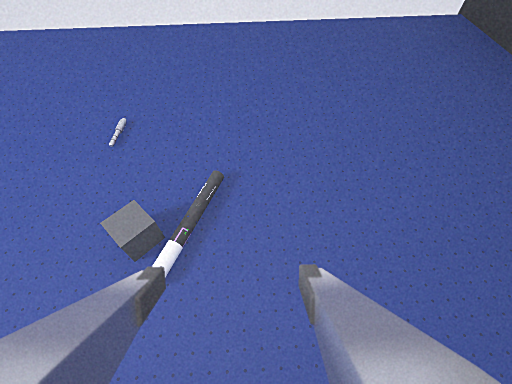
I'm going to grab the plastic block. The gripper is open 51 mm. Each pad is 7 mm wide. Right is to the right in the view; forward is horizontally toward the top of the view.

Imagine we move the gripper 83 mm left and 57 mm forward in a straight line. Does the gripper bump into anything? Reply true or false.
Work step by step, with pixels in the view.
Path of the gripper's tip: [232, 276] to [77, 166]
Height above the table: 159 mm to 159 mm
Nothing is in the way.
Answer: false
